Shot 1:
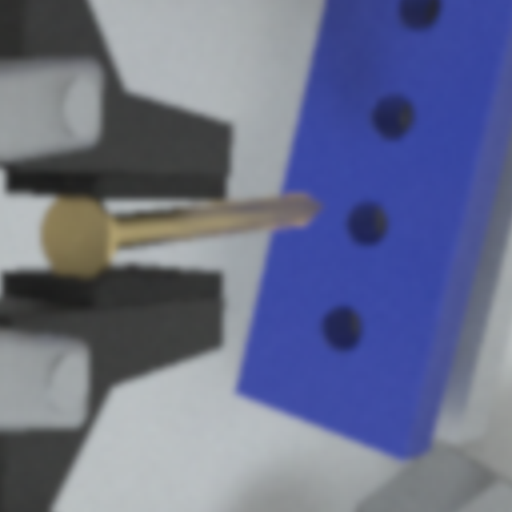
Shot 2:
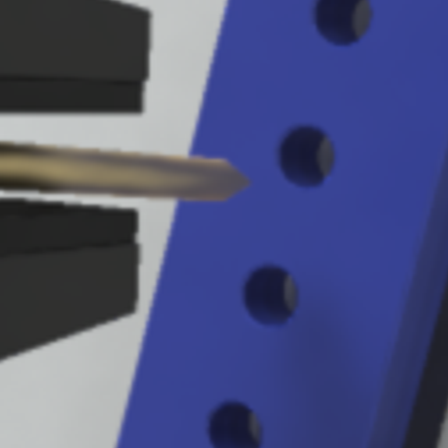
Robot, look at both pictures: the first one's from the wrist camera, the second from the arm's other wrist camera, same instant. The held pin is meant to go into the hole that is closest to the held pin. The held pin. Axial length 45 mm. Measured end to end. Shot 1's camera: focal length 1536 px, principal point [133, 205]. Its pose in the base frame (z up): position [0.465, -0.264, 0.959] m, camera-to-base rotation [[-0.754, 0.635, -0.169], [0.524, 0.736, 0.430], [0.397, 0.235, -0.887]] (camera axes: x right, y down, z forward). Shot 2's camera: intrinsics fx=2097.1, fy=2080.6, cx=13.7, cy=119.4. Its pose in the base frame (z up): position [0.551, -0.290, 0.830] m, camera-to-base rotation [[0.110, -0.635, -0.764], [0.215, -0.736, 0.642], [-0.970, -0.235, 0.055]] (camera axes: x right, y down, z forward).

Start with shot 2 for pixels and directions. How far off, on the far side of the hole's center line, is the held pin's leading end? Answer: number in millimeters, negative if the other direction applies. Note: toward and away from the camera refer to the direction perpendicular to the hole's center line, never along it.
-0.2
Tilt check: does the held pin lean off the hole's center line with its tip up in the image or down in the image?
Down
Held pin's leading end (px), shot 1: [322, 206]
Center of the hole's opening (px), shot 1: [366, 222]
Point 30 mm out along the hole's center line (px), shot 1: [230, 230]
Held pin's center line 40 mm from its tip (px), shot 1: [108, 232]
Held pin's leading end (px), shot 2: [248, 182]
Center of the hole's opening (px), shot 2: [304, 157]
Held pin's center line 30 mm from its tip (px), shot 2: [39, 168]
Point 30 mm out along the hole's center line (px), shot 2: [116, 157]
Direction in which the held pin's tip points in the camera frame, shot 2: [0.57, 0.06, 0.82]
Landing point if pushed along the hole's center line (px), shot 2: [306, 181]
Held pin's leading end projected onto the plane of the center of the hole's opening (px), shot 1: [364, 204]
